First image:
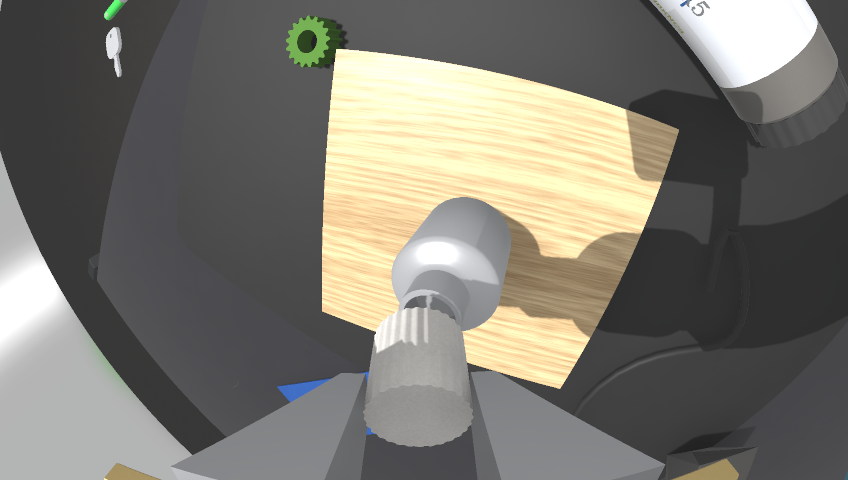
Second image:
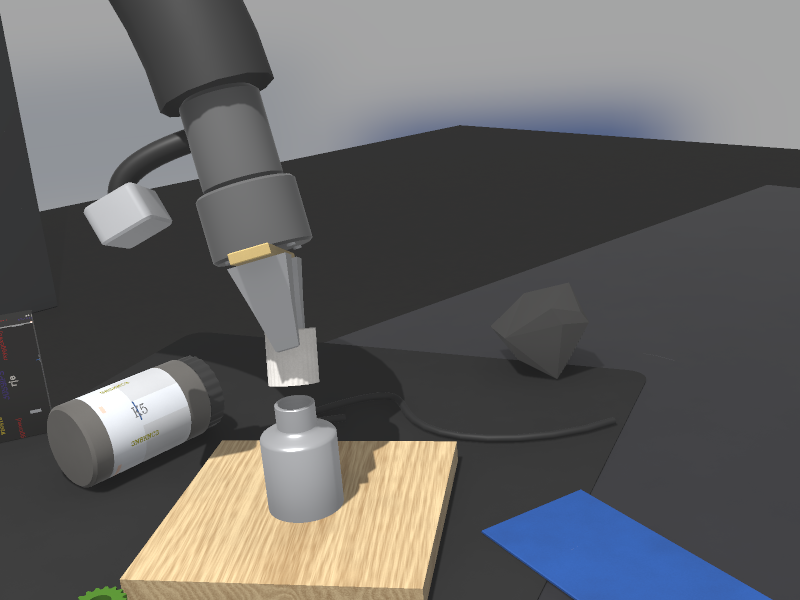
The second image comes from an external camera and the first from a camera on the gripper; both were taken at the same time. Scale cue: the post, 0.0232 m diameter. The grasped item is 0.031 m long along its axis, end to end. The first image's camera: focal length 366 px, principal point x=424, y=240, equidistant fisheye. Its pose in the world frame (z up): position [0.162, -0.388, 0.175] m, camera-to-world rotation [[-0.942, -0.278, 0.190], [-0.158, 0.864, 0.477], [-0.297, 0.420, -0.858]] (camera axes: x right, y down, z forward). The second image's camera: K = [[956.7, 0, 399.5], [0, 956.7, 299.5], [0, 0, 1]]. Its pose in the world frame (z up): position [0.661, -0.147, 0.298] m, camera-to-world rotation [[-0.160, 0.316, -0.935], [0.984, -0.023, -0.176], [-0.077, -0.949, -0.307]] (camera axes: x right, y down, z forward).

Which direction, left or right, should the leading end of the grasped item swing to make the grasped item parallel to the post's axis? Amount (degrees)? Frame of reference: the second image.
right, 3°

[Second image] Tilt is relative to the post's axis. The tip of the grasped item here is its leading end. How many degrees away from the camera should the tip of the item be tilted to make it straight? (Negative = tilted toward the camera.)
17°

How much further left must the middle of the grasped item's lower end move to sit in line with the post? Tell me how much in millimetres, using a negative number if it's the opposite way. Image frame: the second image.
1.1

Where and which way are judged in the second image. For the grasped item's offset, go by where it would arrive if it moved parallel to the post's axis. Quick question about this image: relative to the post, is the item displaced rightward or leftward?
It's displaced rightward.
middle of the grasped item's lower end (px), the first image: x=419, y=342
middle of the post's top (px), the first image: x=429, y=318
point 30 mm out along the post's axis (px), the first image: x=399, y=379
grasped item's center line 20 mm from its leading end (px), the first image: x=418, y=388
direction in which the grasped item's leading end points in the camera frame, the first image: [0.00, -0.44, 0.90]
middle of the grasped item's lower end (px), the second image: x=293, y=383
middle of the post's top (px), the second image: x=294, y=402
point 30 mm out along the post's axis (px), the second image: x=288, y=354
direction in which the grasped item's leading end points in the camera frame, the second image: [0.07, 1.00, 0.01]
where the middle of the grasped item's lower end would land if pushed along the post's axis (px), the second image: x=296, y=402
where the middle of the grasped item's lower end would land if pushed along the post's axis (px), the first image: x=429, y=320

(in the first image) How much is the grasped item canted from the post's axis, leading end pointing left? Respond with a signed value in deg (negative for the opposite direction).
17

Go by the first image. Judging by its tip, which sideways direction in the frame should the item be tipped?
Right
